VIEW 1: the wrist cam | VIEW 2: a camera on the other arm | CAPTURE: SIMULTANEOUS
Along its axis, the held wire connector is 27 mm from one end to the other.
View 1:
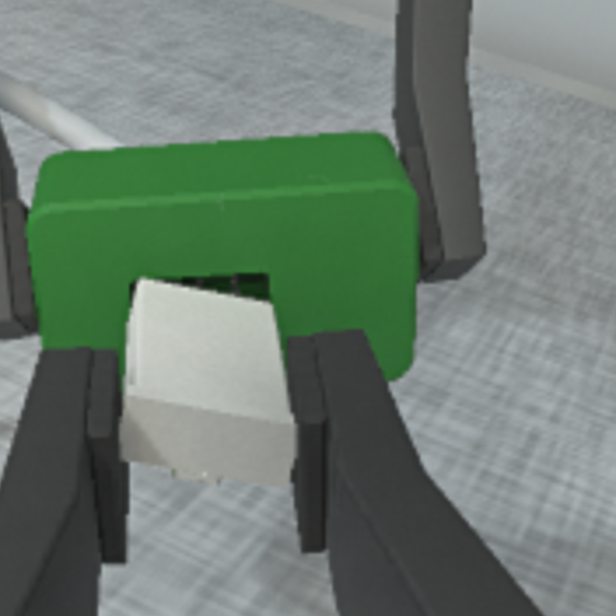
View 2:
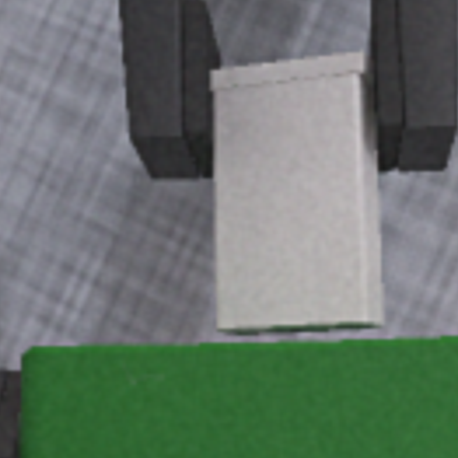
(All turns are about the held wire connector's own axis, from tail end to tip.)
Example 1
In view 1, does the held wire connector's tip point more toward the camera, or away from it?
away
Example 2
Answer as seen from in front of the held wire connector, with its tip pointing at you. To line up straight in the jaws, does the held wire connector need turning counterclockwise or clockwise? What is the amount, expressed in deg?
16.3 degrees clockwise
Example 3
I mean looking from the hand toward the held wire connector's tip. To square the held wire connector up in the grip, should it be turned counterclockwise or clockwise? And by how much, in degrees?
16.3 degrees counterclockwise
